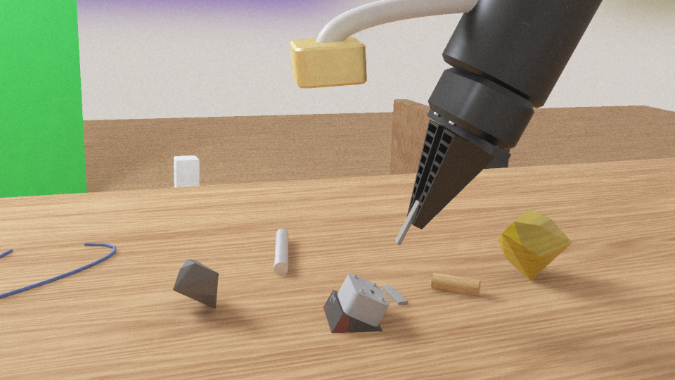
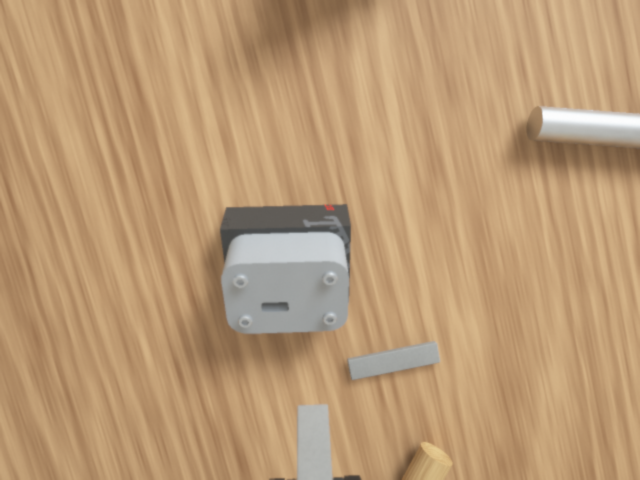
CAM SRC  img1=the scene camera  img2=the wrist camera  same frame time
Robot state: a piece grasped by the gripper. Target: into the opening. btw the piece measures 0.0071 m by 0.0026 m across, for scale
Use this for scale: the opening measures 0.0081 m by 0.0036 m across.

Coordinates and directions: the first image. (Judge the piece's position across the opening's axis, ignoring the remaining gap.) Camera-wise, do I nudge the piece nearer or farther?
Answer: nearer
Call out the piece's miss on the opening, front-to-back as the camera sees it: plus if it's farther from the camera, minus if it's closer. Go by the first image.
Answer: +10.5 mm
